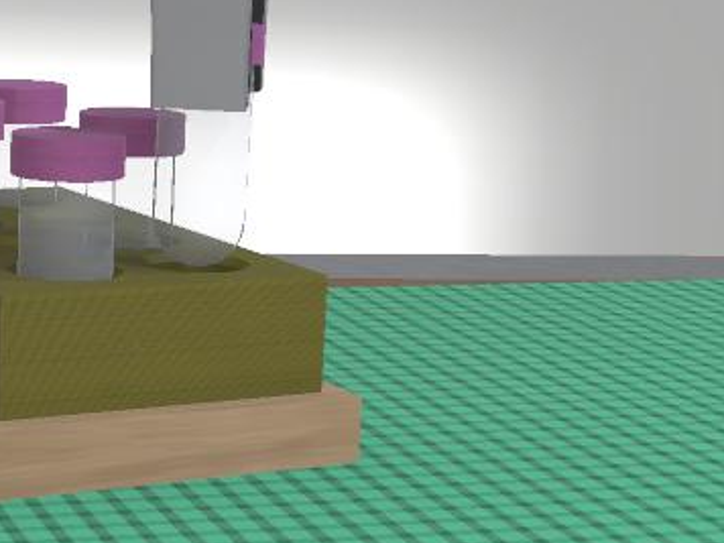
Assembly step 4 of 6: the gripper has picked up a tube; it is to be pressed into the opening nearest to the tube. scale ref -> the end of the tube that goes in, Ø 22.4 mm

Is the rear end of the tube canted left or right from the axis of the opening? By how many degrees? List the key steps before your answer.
Tip at (196, 265)
30 mm back along its center line: (203, 139)
If it were straight, that would be at (201, 140)
The difference has a component of 1.8 px right
At about 4.2 px/mm, that's 1.8 / 4.2 = 0.4 mm
Its rear end leans asin(0.4 / 30) = 1° that way, so its tip points left
Final answer: 1° right
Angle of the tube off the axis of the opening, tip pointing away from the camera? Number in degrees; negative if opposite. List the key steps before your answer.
If it were straight, the tube would be seen about 80° from end-on
It's seen about 85° from end-on
Its rear end leans 85 - 80 = 5° away from the camera, so its tip points toward the camera
Final answer: -5
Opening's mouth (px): (193, 262)
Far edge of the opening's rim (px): (193, 254)
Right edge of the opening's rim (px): (241, 264)
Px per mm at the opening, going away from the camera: 0.7
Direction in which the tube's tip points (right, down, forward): [-0.05, 0.99, 0.15]
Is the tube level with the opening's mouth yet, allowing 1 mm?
Yes
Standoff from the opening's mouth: 0.4 mm
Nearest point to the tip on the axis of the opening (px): (193, 261)
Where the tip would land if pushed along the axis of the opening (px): (196, 266)
